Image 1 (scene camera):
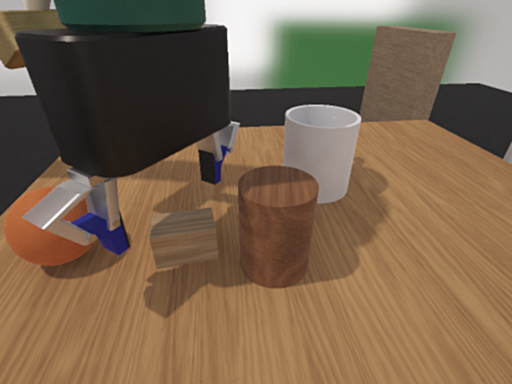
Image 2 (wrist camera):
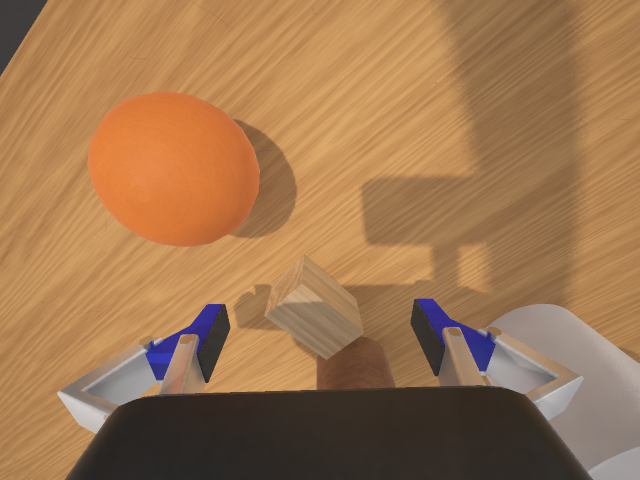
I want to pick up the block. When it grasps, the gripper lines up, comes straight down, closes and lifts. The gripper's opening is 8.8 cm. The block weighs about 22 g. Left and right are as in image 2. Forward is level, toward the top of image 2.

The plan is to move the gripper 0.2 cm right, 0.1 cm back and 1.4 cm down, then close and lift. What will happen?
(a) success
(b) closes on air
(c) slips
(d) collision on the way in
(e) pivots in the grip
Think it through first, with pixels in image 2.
Open fingertips: (241, 299) and (407, 295)
Their height above the table: 2.1 cm
Way in: clear.
The fingers overlap it by 0.8 cm from their tips.
Width at the pads: 3.8 cm
Once gripped, the pads press on it about 10° from head-on.
Weight: about 22 g
Center of mass: (315, 306), 1.2 cm horizontally from the middle of where it's gripped
The pads can hold that.
Answer: a
